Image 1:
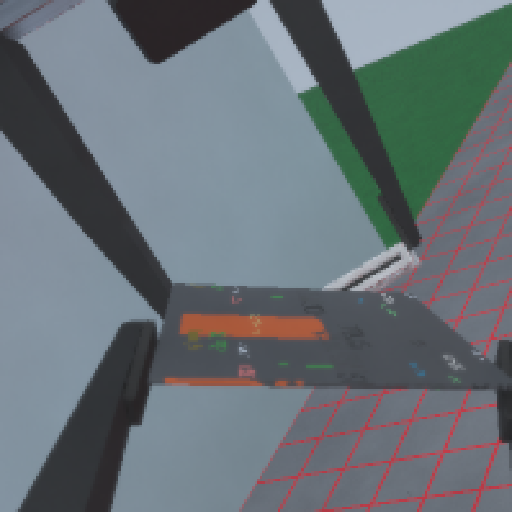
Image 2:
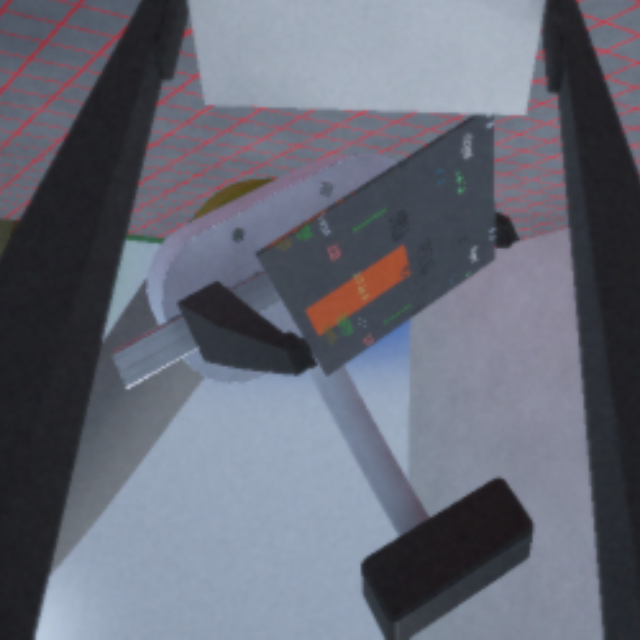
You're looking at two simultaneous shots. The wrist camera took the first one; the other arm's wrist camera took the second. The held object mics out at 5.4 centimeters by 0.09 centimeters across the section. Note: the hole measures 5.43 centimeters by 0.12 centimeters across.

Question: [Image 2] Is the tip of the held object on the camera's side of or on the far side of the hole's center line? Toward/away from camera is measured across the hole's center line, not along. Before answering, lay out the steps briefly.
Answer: Tip at (379, 176), hole at (368, 100)
Gap along the axis ≈ 15.5 mm
Pushed straight in, it lands at (380, 123)
Its miss has a component of 22.3 px towards the camera
Scale that way ≈ 4.03 px/mm
Offset = 22.3 / 4.03 = 5.5 mm
Final answer: Camera's side

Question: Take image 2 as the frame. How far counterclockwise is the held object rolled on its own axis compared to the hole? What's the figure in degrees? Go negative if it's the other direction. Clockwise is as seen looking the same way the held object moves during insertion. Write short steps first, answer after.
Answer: Across its tip, its midline runs from (262, 250) to (486, 108)
Matched to the hole, that would run from (247, 180) to (511, 172)
So it's rolled about 34° clockwise
Final answer: -34

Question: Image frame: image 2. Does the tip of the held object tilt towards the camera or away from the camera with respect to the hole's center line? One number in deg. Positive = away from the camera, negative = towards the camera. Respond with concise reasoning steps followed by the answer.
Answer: Tip at (379, 176)
50 mm back along its center line: (401, 267)
If it were straight, that would be at (376, 313)
The difference has a component of 41.2 px away from the camera
At about 3.78 px/mm, that's 41.2 / 3.78 = 10.9 mm
Its back end leans asin(10.9 / 50) = 13° that way, so its tip points towards the camera
Final answer: -13
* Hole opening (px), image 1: (306, 312)
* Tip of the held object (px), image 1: (294, 290)
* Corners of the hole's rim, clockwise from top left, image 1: (214, 363), (395, 256), (397, 261), (217, 368)
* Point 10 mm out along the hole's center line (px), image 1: (300, 314)
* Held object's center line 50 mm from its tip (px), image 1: (317, 334)
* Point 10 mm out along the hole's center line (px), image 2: (368, 135)
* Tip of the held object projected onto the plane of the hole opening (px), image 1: (303, 288)
